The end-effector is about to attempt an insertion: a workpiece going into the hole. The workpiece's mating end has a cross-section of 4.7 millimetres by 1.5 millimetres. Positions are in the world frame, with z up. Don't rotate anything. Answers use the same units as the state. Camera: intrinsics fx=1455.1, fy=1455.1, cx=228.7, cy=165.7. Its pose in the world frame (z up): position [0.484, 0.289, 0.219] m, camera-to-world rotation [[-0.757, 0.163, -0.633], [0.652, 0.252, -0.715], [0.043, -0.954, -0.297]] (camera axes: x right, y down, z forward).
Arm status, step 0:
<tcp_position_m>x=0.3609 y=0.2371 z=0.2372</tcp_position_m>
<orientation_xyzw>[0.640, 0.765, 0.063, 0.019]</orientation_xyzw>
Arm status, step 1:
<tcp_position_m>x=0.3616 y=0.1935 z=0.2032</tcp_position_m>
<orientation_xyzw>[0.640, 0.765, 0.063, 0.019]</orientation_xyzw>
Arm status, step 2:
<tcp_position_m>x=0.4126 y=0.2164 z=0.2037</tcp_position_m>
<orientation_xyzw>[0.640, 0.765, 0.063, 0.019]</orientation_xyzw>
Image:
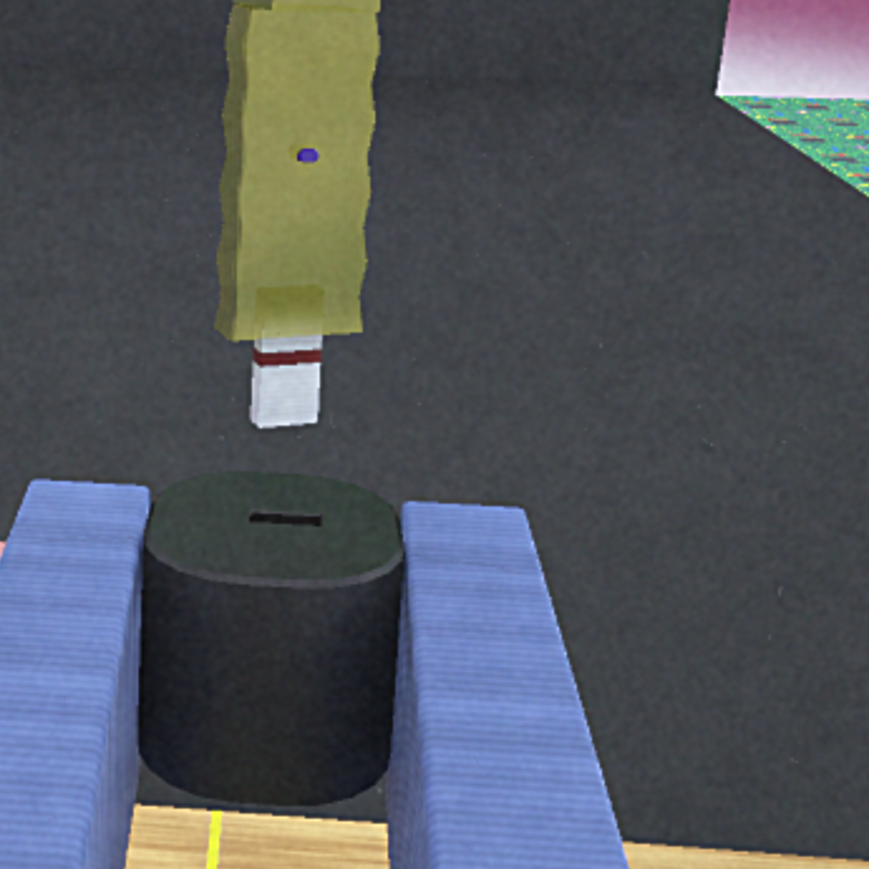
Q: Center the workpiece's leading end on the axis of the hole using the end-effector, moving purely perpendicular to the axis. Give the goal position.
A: x=0.4141 y=0.2186 z=0.2040

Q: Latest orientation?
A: [0.640, 0.765, 0.063, 0.019]
